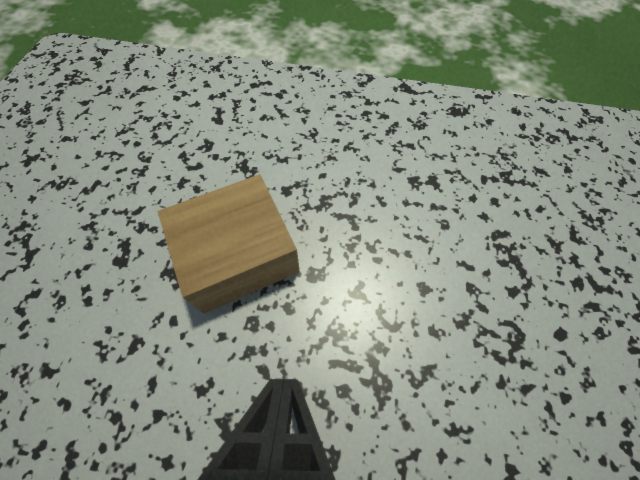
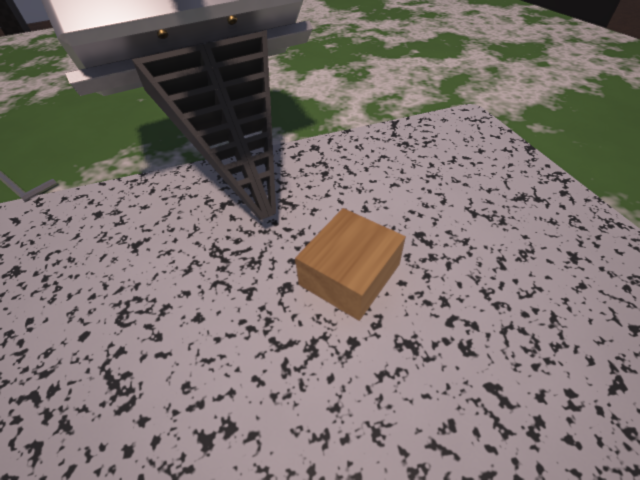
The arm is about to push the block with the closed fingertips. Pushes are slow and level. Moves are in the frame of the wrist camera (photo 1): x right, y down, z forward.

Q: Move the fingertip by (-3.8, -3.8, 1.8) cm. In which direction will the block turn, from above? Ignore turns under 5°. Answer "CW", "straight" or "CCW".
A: CW
